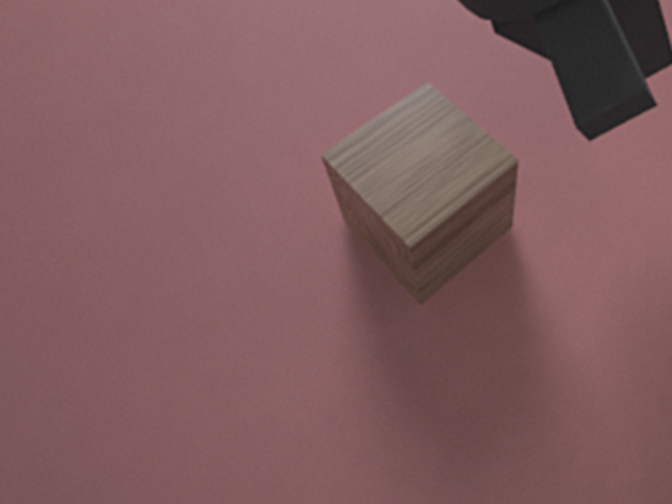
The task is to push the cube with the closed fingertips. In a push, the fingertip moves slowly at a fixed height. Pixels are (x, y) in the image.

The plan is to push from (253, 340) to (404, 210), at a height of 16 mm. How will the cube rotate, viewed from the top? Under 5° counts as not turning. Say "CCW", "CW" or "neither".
neither
